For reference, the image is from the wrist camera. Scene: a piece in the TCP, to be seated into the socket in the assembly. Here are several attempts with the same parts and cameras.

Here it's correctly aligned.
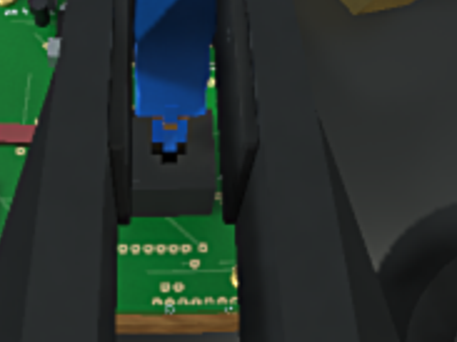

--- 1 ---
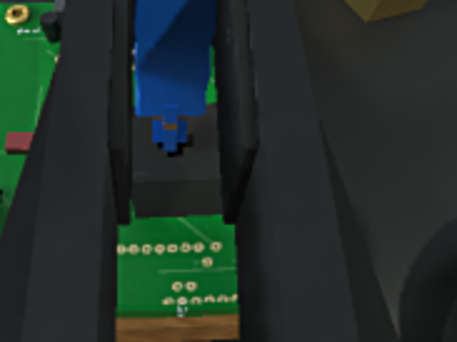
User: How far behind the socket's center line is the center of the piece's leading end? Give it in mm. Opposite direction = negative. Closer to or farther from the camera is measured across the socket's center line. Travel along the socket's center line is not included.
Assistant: -0.8
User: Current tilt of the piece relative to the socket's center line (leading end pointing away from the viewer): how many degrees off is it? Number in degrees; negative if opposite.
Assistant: +7
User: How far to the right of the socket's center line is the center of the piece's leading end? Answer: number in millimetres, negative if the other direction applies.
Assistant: -1.0
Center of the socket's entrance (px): [175, 141]
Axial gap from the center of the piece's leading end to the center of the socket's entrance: 2.7 mm

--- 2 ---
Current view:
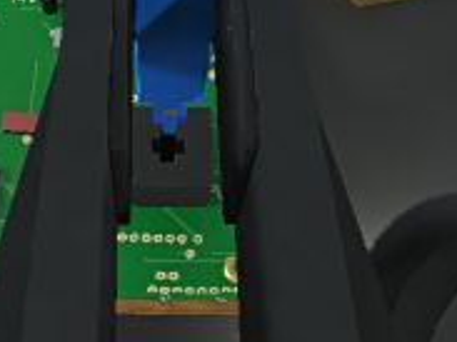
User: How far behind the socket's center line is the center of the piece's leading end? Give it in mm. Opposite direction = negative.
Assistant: +1.8
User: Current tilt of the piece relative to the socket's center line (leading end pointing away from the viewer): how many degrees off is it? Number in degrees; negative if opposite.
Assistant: 0
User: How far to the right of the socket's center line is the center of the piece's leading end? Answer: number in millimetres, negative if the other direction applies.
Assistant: +0.1
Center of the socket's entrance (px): [167, 146]
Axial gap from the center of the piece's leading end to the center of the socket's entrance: 8.7 mm

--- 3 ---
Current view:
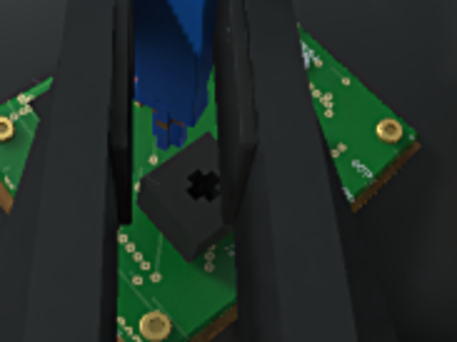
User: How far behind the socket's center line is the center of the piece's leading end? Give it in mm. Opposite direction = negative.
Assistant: +3.0
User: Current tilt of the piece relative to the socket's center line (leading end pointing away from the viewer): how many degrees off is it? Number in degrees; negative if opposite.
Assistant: 0
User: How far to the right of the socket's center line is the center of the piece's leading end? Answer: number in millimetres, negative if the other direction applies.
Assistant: -8.0
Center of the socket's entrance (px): [203, 185]
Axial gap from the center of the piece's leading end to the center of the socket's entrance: 9.2 mm

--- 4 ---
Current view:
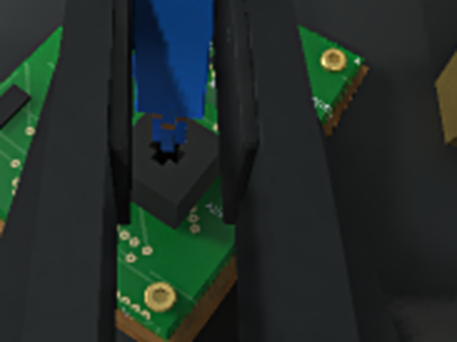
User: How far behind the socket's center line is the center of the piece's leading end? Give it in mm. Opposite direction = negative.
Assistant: -1.9
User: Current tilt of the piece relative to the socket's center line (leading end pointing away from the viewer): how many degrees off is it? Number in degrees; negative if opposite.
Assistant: 0
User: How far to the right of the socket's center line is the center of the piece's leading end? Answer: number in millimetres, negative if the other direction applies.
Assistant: +0.3
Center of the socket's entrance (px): [167, 149]
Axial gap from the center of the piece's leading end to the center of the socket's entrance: 9.0 mm

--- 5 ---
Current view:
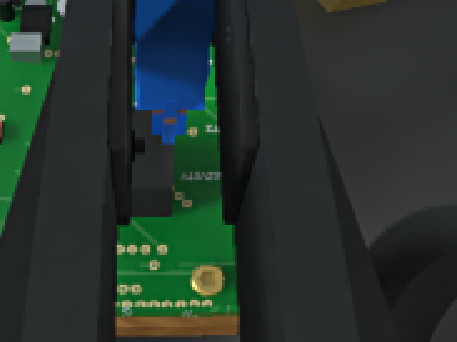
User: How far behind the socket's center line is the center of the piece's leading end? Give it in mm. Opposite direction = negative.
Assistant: +2.5
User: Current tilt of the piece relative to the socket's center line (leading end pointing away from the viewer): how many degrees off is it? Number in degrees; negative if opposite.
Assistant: +2
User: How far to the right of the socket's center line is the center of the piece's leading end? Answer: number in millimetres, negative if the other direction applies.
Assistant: +7.1
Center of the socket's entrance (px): [126, 146]
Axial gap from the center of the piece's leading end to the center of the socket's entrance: 1.1 mm

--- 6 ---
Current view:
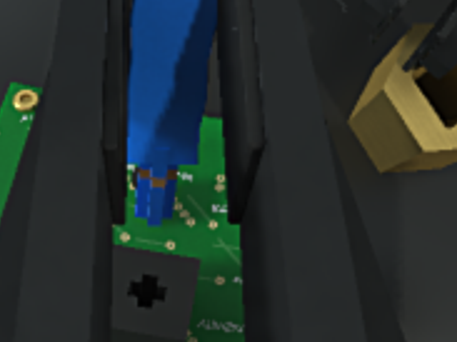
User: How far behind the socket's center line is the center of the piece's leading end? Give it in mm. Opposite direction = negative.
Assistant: +5.7
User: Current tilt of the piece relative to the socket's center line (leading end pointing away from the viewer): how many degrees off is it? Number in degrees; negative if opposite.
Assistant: -18
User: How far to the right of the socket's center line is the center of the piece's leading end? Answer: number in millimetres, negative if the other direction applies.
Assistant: +0.4
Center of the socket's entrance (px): [147, 291]
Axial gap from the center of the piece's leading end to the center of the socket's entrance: 19.4 mm

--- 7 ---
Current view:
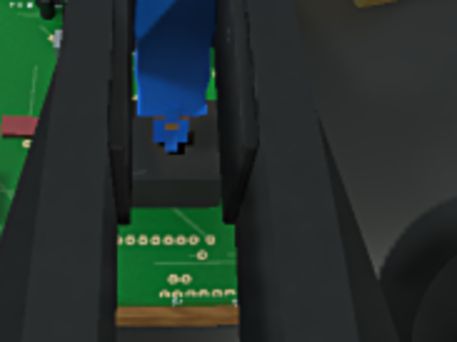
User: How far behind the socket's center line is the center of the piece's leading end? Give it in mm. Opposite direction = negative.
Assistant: -1.3
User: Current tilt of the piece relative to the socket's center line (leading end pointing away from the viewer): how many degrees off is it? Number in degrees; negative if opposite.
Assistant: 0
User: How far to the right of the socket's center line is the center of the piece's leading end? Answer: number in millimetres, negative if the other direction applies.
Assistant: -1.0
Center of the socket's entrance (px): [176, 138]
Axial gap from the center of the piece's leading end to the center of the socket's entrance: 3.1 mm
